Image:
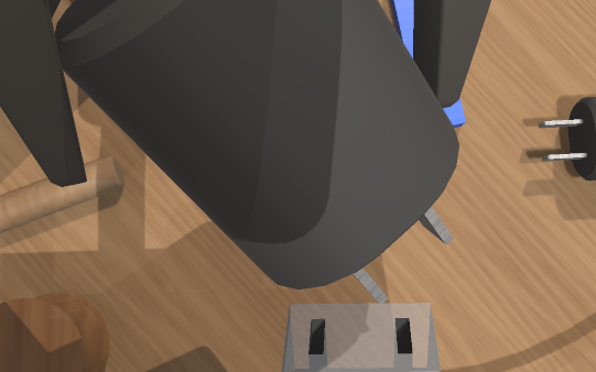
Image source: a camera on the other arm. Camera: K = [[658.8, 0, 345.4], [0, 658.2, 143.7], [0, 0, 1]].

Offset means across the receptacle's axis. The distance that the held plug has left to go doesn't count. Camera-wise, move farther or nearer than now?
Nearer
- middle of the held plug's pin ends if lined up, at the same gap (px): [359, 288]
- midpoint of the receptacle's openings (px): [360, 335]
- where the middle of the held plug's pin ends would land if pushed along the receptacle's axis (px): [406, 308]
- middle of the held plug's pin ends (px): [407, 262]
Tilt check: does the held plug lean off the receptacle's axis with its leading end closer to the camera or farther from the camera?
farther
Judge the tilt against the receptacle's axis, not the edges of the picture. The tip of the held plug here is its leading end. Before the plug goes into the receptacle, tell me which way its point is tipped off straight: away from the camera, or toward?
Away
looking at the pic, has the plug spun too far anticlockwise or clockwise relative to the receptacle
anticlockwise
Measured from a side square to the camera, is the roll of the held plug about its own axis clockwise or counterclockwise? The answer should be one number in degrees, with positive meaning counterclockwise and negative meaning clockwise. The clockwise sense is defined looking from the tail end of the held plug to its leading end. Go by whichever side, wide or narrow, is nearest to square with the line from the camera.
+6.0
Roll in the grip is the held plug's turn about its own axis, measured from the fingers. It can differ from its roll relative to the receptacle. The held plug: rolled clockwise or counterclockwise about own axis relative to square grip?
counterclockwise
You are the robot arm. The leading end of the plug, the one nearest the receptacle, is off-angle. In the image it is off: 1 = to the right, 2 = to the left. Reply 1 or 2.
1
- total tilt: 30.1 deg
